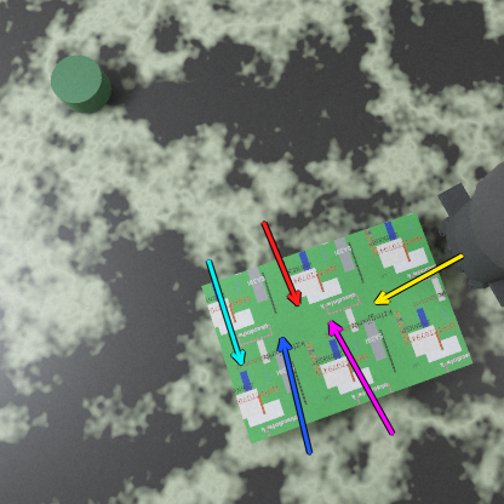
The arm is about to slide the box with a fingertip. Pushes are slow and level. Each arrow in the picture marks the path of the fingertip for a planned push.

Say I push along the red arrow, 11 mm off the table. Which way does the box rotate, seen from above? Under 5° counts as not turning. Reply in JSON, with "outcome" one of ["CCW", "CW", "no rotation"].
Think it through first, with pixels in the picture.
The push goes from (264, 223) to (297, 303).
In the picture, it goes mostly down.
The center of mass is at (335, 324).
The push's line passes left of the center of mass.
Pushing down, left of the center of mass, turns it counterclockwise.
Answer: {"outcome": "CCW"}
